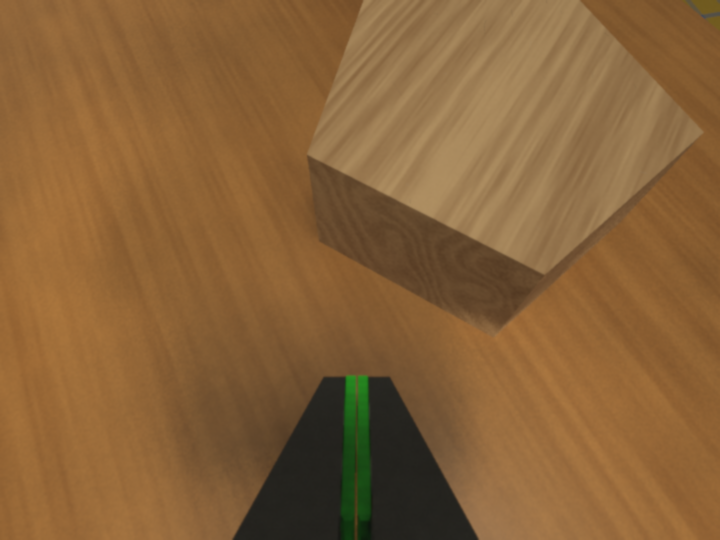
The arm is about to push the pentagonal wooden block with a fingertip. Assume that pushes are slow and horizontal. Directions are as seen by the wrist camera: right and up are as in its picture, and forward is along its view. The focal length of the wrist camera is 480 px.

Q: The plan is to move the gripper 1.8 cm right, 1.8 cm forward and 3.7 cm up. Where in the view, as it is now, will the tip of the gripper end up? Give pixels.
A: [440, 211]

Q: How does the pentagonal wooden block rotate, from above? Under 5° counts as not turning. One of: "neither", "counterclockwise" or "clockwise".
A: neither
